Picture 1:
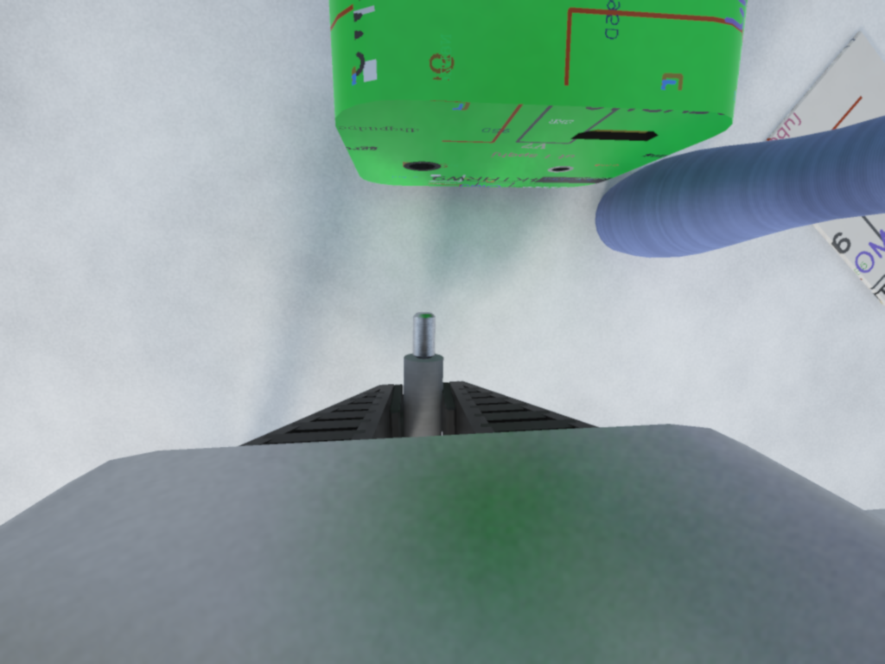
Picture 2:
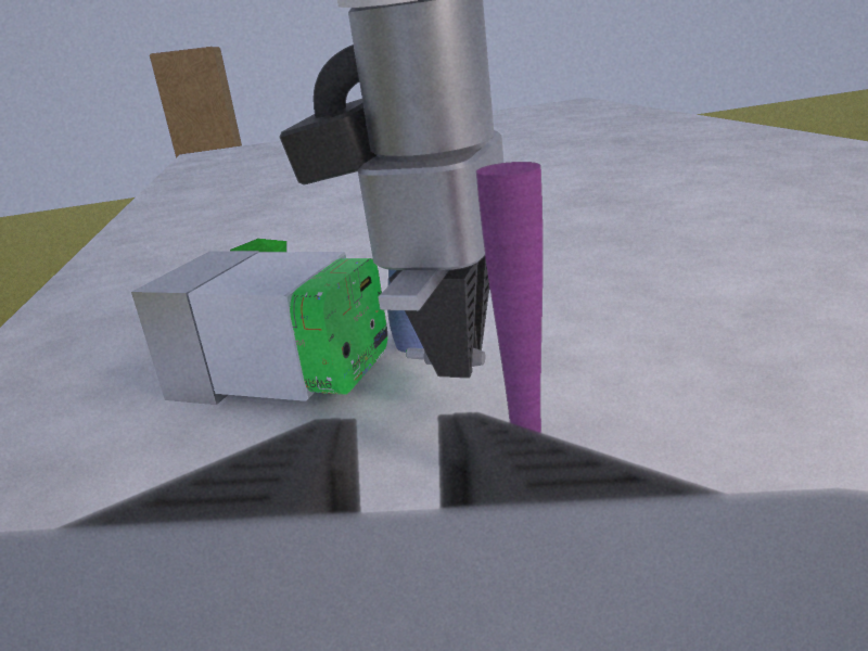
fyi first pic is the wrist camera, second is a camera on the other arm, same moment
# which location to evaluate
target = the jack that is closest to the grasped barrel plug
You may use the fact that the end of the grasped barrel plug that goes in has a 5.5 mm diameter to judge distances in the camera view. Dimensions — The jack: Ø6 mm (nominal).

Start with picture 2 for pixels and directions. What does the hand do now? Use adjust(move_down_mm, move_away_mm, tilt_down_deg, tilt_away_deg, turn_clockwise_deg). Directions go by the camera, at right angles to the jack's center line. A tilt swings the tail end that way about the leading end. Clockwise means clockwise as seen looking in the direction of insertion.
adjust(0.2, 0.1, -1, 1, 0)
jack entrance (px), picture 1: [422, 166]
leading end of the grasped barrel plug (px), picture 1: [424, 313]
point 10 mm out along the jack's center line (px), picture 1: [422, 212]
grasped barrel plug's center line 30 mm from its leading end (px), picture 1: [422, 429]
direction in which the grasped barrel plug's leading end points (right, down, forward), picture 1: [0.02, -0.98, -0.18]
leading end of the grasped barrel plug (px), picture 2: [407, 352]
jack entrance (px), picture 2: [346, 350]
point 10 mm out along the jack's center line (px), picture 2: [364, 351]
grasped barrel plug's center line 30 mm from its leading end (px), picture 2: [464, 356]
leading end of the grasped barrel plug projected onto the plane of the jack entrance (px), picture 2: [346, 349]
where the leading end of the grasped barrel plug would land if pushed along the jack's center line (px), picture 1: [422, 166]
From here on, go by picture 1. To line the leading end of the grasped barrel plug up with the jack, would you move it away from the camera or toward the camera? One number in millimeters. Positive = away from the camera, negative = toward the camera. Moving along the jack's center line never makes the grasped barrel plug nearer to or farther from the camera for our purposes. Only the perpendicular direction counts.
0.2
